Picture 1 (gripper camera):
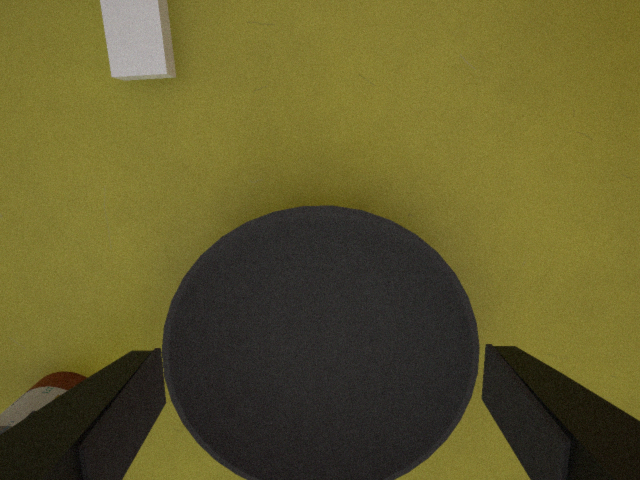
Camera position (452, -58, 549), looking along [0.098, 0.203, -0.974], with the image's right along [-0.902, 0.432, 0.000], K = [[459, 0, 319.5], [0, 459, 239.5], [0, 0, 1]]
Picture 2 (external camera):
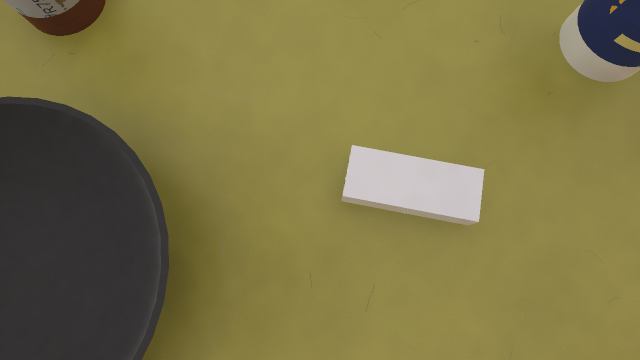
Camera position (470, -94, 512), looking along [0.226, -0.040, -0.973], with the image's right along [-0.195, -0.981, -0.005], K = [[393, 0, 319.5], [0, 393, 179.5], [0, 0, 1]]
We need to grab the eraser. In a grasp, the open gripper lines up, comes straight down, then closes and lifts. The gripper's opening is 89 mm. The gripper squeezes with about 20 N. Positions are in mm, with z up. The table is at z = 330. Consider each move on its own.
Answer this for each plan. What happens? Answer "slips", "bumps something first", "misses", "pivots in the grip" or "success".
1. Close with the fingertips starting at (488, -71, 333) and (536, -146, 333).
slips
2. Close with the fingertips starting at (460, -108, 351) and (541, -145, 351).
misses
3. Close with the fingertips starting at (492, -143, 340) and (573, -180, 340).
bumps something first
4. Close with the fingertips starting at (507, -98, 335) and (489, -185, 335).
success
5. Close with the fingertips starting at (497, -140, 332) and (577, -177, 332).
bumps something first
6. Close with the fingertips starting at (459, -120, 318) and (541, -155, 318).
bumps something first
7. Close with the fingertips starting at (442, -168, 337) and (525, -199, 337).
misses
